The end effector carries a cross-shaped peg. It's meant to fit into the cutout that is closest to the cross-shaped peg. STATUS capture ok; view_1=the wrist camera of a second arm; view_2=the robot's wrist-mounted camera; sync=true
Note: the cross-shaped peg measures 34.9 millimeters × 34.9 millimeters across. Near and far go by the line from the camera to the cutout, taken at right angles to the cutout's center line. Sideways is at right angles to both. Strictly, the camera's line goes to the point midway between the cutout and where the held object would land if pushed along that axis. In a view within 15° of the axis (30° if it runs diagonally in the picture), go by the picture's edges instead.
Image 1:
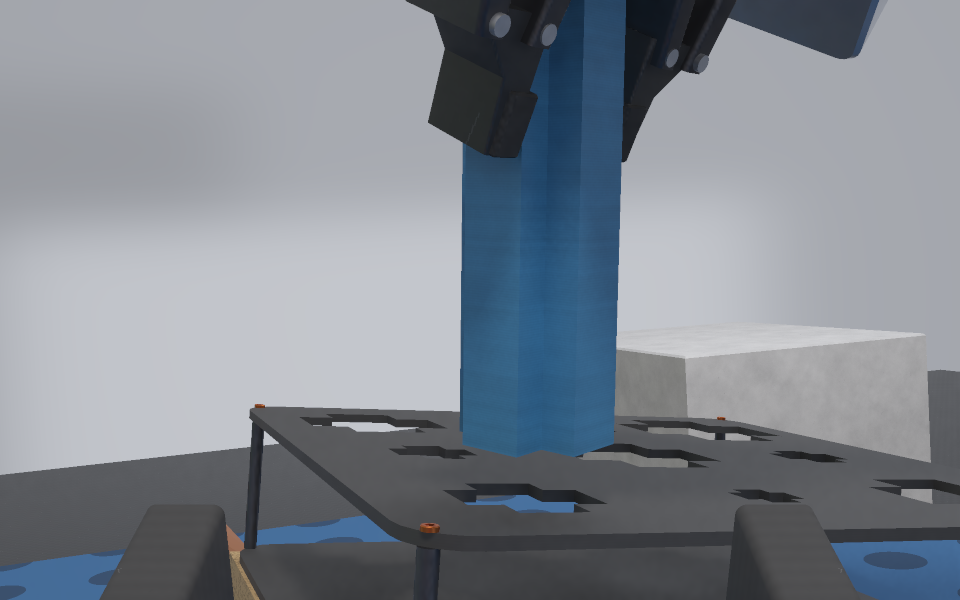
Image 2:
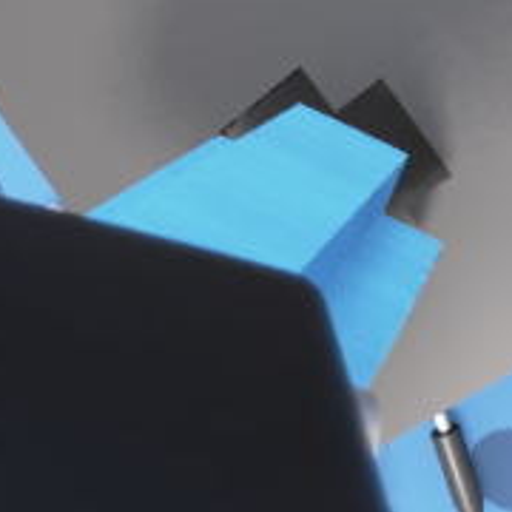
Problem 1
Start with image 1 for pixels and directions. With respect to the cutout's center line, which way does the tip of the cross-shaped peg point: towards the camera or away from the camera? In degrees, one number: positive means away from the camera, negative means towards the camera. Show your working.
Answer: If it were straight, the cross-shaped peg would be seen about 83° from end-on
It's seen about 76° from end-on
Its tail end leans 83 - 76 = 7° towards the camera, so its tip points away from the camera
Answer: 7
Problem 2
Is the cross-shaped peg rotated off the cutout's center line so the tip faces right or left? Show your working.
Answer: Tip at [535, 437]
50 mm back along its center line: [538, 232]
If it were straight, that would be at [548, 233]
The difference has a component of 9.4 px left
At about 4.14 px/mm, that's 9.4 / 4.14 = 2.3 mm
Its tail end leans asin(2.3 / 50) = 3° that way, so its tip points right
Answer: Right
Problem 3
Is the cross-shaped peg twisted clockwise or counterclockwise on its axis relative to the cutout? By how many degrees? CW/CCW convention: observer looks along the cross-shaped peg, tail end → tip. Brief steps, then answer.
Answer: Across its tip, its midline runs from [480, 425] to [594, 450]
Matched to the cutout, that would run from [508, 421] to [565, 455]
So it's rolled about 29° counterclockwise
Answer: Counterclockwise, 29°
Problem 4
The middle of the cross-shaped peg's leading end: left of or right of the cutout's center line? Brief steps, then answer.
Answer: Tip at [535, 437], cutout at [524, 496]
Gap along the axis ≈ 15.5 mm
Pushed straight in, it lands at [530, 500]
Its miss has a component of 6.6 px right
Scale that way ≈ 4.06 px/mm
Offset = 6.6 / 4.06 = 1.6 mm
Answer: Right
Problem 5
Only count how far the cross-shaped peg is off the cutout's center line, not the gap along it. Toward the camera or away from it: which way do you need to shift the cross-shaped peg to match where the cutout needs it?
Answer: Away
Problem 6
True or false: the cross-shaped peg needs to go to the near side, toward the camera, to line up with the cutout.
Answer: False
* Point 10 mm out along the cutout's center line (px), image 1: [527, 456]
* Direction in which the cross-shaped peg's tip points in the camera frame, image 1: [-0.01, 0.99, 0.12]
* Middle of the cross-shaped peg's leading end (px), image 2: [310, 235]
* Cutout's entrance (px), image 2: [325, 193]
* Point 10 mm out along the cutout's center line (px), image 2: [305, 203]
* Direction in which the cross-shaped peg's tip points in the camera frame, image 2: [0.38, -0.49, 0.79]
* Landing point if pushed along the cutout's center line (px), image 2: [340, 216]
